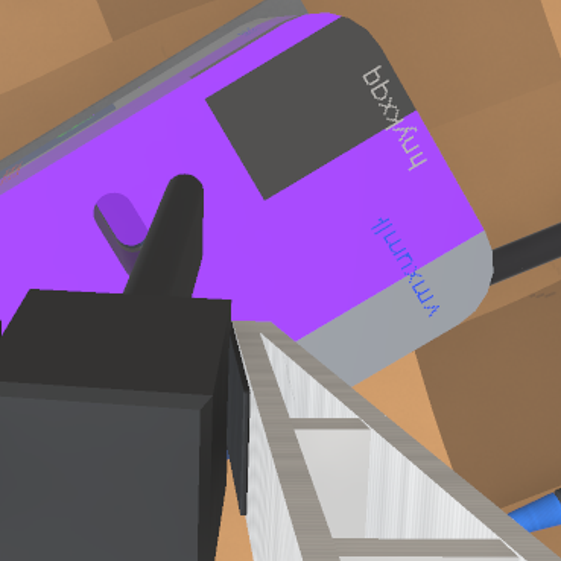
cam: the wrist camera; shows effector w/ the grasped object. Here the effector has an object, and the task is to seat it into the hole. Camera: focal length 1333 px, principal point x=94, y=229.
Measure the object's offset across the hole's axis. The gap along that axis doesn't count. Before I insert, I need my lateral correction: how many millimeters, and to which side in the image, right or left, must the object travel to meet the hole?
6.8 mm, left
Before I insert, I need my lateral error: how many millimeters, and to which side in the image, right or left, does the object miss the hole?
6.8 mm, right
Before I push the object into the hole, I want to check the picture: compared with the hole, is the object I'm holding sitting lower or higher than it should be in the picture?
higher
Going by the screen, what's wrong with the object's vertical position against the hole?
It's high
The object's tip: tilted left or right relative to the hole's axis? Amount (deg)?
right, 11°
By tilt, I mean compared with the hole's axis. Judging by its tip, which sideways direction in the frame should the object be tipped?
Left
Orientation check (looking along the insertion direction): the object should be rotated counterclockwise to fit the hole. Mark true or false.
True
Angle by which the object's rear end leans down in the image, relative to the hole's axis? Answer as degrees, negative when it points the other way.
10
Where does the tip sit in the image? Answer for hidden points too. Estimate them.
x=184, y=222
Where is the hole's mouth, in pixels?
x=128, y=237
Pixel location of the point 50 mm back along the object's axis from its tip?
x=139, y=356
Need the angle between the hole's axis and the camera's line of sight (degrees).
9°
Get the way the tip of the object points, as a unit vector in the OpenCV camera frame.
[0.17, -0.31, 0.94]
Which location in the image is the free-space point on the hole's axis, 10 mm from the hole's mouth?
x=131, y=245
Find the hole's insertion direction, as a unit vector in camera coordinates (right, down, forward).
[-0.02, -0.14, 0.99]
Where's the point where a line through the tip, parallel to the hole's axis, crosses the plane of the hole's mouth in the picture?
x=167, y=196
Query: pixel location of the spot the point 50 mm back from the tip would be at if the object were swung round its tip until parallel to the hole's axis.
x=224, y=284
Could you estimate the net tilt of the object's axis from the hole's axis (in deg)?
15°
